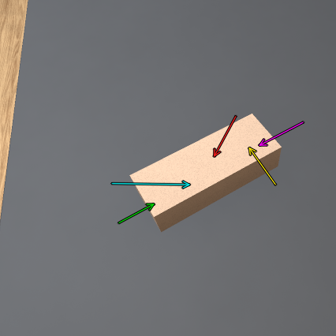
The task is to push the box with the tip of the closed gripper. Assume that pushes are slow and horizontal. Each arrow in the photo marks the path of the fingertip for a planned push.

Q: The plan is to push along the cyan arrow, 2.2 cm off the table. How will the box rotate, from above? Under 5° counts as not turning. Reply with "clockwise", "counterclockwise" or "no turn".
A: counterclockwise
